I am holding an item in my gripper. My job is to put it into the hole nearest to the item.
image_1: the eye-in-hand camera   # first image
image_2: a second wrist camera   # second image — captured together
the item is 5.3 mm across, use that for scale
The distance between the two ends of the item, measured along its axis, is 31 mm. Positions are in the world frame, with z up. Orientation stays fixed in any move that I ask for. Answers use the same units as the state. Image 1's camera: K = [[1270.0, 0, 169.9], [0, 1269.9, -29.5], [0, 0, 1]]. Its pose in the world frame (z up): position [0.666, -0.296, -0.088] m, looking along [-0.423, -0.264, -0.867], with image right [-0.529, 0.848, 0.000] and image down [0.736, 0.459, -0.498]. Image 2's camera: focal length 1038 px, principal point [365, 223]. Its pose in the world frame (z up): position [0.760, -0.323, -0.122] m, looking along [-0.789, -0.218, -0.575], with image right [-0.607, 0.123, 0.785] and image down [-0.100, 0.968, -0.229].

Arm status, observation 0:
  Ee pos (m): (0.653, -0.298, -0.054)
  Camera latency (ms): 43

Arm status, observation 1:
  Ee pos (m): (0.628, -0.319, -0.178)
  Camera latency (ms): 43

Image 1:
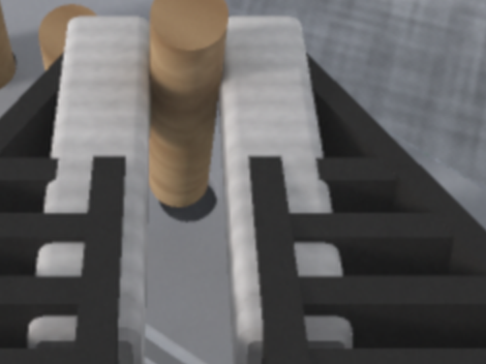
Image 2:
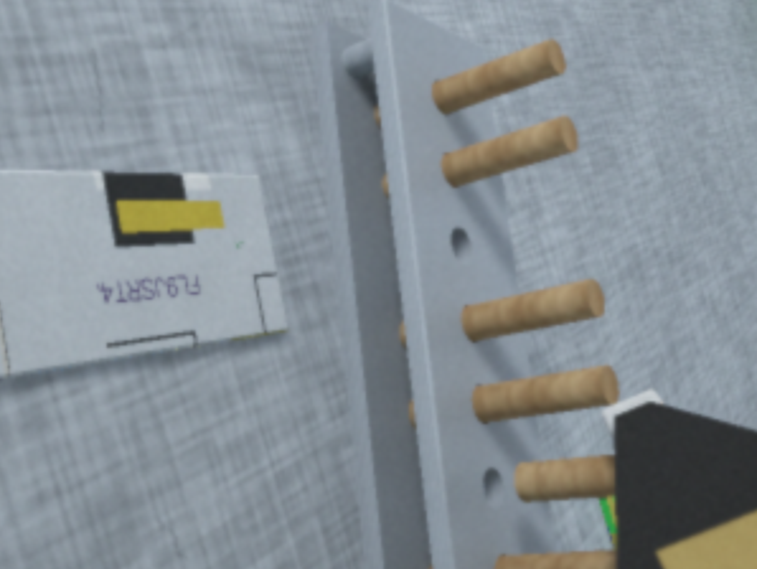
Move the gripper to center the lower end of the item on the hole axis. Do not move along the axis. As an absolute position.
(0.627, -0.319, -0.178)

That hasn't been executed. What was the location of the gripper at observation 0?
(0.653, -0.298, -0.054)

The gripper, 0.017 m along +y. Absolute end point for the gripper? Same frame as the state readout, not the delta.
(0.628, -0.302, -0.178)
